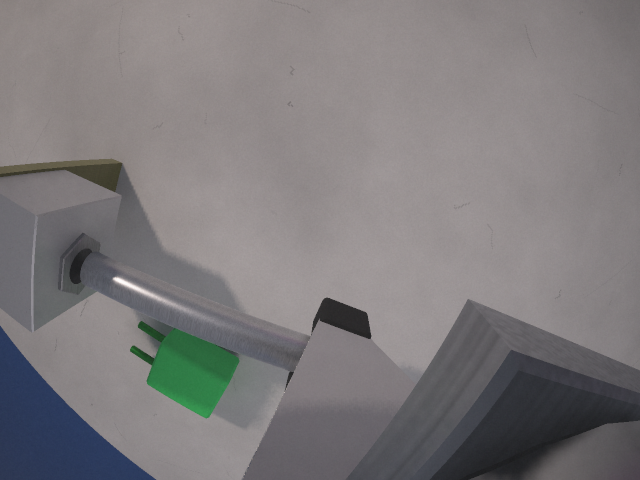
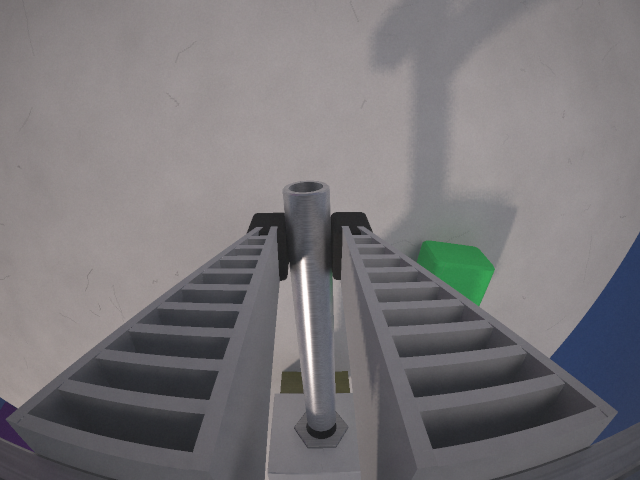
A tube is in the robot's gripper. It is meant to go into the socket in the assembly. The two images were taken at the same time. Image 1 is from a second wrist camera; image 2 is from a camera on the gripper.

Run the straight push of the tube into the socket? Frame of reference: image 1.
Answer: No. Swing the tube's rear end 2.3° toward the bottom of the picture, pivoting on its tip. Shift the tube 1.0 mm toward the bottom of the picture and 1.5 mm to the near side. Then slide it straight in.
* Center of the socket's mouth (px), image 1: (81, 266)
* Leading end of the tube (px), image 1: (91, 268)
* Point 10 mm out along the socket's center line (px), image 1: (102, 278)
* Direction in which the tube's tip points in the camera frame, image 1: [-0.94, -0.33, -0.02]
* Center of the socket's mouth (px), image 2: (321, 426)
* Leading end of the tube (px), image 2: (321, 419)
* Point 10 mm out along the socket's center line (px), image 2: (321, 414)
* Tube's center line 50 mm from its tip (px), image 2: (315, 339)
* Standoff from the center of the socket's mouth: 3.2 mm
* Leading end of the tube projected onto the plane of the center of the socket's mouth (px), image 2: (321, 423)
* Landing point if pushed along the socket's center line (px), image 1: (84, 264)
